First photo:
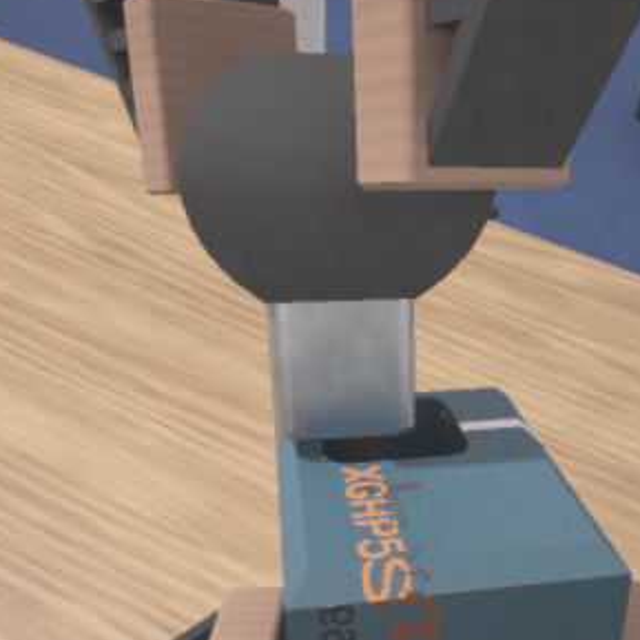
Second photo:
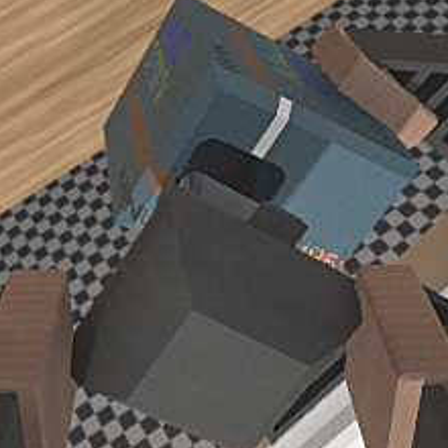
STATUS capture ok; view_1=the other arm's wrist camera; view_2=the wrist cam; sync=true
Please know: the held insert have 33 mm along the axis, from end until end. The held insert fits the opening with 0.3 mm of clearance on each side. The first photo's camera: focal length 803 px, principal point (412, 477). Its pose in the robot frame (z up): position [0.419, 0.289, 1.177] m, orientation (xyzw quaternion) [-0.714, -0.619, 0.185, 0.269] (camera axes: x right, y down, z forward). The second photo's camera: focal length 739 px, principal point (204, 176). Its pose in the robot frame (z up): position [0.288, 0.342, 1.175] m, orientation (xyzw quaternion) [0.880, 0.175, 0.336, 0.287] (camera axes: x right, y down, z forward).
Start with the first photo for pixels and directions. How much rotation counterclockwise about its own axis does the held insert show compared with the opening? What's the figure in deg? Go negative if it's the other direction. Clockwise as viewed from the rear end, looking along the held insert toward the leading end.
-1

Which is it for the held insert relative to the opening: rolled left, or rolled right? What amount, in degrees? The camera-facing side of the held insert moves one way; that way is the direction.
1 degree left

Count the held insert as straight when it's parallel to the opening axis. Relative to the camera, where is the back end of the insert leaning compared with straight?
Away from the camera

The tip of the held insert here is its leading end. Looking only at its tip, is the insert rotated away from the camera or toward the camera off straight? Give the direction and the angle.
Toward the camera, 10°

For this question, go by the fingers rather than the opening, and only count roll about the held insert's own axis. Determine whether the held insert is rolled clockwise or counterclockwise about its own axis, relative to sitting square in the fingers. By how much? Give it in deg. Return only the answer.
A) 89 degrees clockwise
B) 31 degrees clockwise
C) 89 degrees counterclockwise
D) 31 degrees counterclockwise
B

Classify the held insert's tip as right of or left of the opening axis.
left

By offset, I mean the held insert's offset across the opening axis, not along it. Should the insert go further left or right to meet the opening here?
right
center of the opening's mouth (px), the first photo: (389, 427)
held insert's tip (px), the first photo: (342, 419)
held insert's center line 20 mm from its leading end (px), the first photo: (334, 218)
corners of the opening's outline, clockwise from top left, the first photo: (316, 404), (442, 396), (472, 452), (326, 464)
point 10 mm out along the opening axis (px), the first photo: (388, 337)
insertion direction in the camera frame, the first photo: [0.00, 0.88, 0.48]
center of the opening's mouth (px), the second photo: (222, 193)
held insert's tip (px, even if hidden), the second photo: (206, 224)
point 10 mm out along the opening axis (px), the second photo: (236, 234)
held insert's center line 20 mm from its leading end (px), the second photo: (212, 308)
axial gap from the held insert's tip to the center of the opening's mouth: 1.3 mm
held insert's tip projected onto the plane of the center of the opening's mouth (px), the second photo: (205, 219)
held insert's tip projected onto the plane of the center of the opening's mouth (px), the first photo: (343, 430)

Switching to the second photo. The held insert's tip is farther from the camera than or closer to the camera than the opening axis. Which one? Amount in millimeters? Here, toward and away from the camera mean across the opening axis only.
3.4 mm farther

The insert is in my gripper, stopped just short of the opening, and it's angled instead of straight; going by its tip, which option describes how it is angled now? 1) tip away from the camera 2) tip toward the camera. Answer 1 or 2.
1

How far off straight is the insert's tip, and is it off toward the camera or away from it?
8°, away from the camera
